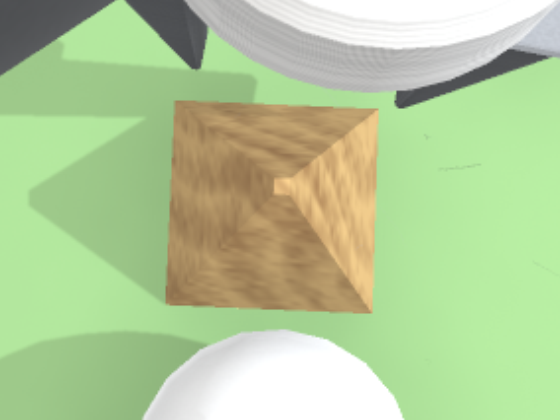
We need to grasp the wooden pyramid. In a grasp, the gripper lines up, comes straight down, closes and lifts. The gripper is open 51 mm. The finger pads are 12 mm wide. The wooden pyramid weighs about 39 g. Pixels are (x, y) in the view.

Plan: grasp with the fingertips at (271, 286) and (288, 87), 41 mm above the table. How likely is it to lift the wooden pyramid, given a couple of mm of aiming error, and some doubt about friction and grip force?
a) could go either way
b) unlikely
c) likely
a
